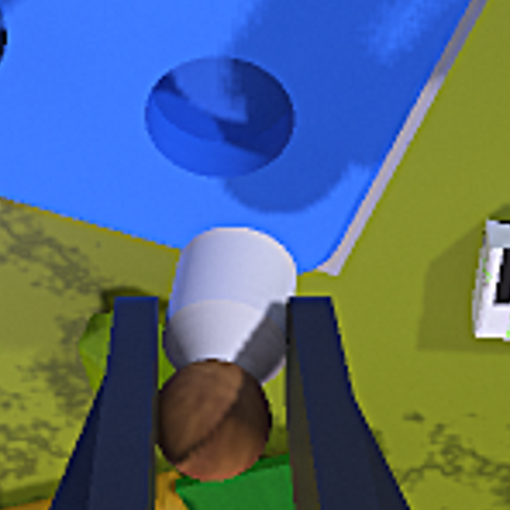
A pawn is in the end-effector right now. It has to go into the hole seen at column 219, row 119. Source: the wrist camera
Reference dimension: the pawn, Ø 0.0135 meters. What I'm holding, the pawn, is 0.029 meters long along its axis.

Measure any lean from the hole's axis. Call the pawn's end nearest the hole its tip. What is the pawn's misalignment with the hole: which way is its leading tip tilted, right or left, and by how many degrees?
Right, 4 degrees

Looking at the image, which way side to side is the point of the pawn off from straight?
Right

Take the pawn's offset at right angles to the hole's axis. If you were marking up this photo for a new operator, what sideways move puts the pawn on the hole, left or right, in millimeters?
Left, 3.2 mm

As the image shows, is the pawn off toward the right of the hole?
Yes

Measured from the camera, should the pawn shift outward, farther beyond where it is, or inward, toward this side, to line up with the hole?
Inward
